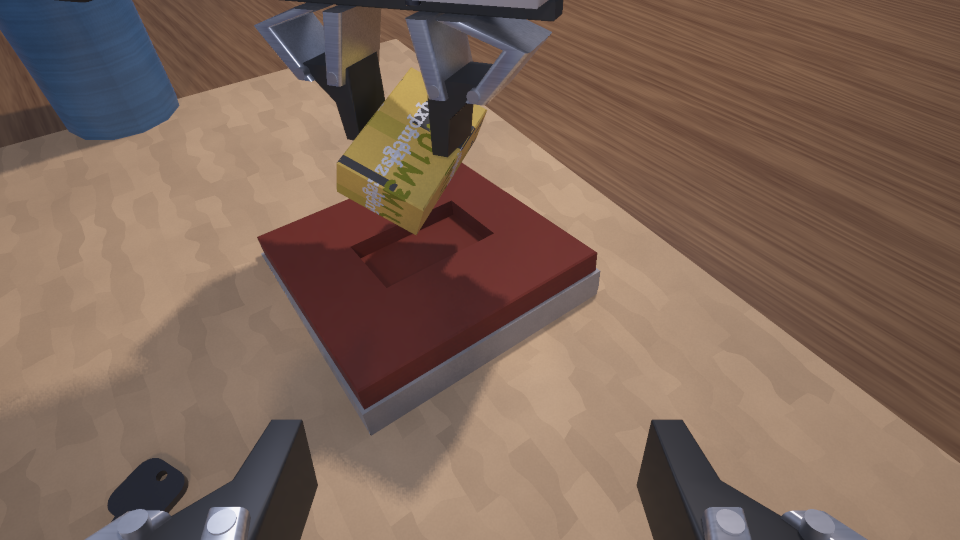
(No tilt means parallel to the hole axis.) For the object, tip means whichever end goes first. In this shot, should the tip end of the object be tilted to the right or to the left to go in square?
It should be tilted to the right.
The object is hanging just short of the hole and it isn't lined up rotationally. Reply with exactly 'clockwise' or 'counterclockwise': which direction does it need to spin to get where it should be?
clockwise
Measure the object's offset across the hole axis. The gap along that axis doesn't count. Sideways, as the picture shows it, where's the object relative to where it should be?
Too far right
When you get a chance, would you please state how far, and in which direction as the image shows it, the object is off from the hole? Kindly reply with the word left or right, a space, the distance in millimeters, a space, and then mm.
right 1.3 mm
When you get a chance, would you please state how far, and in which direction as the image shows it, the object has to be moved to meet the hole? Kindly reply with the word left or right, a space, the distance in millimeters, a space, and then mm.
left 1.3 mm
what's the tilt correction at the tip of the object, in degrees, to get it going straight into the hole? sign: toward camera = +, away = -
+29°
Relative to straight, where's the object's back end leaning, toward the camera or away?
It's leaning toward the camera.
